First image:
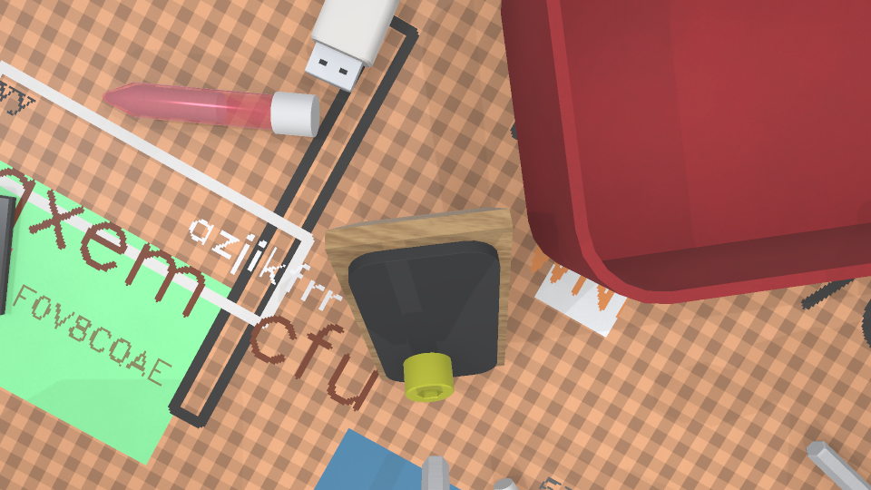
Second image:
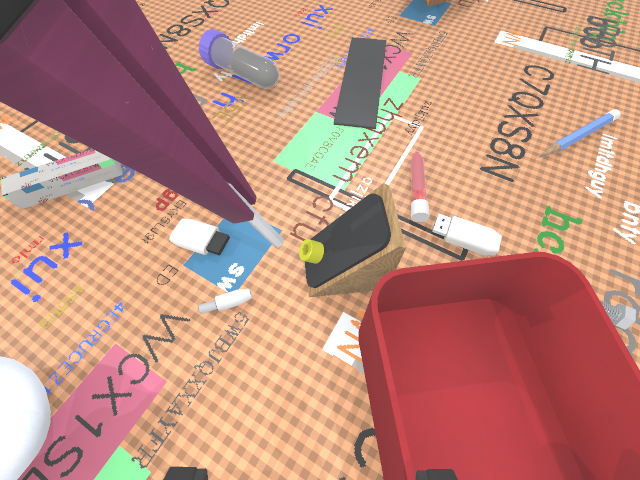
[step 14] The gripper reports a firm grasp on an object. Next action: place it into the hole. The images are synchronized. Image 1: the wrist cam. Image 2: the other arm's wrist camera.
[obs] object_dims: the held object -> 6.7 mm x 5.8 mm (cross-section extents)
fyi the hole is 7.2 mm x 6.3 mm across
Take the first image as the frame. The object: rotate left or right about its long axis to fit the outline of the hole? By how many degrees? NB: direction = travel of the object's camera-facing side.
Left, 6 degrees

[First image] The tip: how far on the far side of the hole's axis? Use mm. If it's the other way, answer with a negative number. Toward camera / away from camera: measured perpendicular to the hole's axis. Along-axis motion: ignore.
-0.1

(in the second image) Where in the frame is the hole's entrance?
(305, 249)

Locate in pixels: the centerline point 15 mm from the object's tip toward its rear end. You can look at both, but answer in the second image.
(265, 229)

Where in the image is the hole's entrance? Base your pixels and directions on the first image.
(429, 394)

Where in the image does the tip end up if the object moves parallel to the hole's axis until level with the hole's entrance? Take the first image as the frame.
(429, 394)

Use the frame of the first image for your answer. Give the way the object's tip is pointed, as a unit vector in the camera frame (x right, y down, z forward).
[0.00, -0.41, 0.91]

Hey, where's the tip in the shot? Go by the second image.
(278, 242)

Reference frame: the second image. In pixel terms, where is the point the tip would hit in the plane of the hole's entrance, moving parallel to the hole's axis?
(305, 249)

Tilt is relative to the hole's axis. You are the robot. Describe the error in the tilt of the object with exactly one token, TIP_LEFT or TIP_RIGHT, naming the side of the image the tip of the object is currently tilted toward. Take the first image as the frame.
TIP_RIGHT

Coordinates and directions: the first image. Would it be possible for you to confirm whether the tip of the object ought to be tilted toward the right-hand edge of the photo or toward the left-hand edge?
It ought to be tilted toward the left-hand edge.

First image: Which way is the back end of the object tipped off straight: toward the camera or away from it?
The back end is tipped toward the camera.

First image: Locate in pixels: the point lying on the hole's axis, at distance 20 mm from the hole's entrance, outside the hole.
(436, 472)

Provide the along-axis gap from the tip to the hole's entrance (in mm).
18.0 mm

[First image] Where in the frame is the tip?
(435, 463)

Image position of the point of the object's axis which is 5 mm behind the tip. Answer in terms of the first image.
(435, 479)
